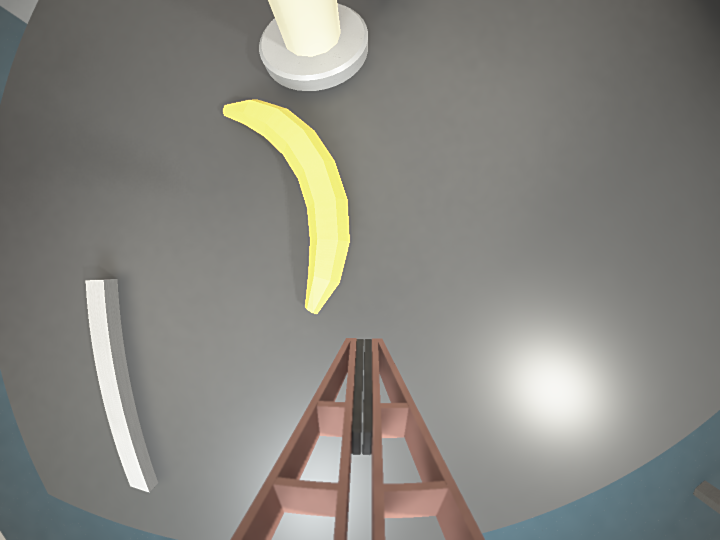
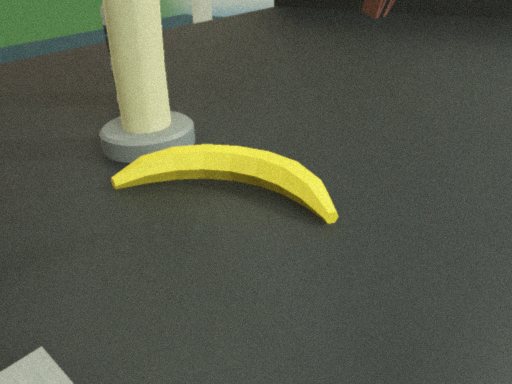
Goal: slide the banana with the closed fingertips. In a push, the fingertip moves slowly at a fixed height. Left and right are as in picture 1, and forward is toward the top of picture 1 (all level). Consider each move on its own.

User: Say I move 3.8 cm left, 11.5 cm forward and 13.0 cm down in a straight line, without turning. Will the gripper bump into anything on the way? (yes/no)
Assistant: yes

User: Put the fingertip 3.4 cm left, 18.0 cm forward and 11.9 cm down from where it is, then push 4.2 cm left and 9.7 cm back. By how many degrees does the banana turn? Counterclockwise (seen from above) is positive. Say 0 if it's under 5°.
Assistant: 37

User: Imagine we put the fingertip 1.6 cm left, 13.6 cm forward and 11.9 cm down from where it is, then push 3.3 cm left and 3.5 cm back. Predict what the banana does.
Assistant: It slides, and turns counterclockwise by about 15° (seen from above).
